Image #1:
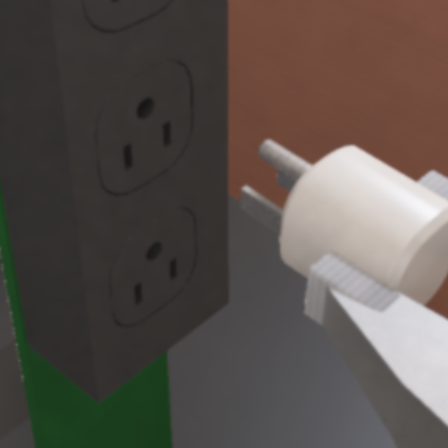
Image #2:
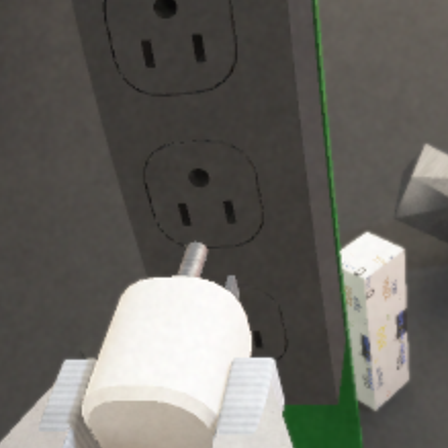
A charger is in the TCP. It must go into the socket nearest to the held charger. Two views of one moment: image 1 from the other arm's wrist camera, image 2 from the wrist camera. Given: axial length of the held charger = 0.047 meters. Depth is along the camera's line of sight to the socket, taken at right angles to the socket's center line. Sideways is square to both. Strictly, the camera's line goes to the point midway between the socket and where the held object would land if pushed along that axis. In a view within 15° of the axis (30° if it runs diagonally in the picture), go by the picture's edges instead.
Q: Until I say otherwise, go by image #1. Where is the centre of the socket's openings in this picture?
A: (146, 128)
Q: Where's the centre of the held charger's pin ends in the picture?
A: (261, 167)
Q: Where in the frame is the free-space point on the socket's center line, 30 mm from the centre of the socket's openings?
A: (236, 182)
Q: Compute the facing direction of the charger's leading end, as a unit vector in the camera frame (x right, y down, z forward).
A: [-0.77, -0.45, 0.45]
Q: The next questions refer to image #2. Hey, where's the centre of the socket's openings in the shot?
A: (203, 197)
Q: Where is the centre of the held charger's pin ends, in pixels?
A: (203, 268)
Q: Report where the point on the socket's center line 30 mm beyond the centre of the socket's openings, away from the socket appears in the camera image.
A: (172, 268)
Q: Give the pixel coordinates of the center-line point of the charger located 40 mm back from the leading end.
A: (162, 410)
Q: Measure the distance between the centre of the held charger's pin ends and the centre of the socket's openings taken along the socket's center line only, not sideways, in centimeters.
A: 3.06 cm
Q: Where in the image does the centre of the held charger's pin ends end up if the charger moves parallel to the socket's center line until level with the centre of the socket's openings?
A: (231, 195)
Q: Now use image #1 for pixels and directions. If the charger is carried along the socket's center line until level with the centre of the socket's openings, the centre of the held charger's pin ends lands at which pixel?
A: (170, 114)
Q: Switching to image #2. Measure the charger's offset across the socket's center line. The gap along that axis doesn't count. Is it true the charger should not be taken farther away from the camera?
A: No
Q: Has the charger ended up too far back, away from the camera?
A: No
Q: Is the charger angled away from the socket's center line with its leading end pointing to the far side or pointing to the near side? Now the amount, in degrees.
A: near side, 2.8°
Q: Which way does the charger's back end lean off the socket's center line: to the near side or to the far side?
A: far side
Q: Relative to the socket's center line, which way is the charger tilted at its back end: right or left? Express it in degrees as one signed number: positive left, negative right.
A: -2.2
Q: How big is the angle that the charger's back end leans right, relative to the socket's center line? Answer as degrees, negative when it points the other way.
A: 2.2
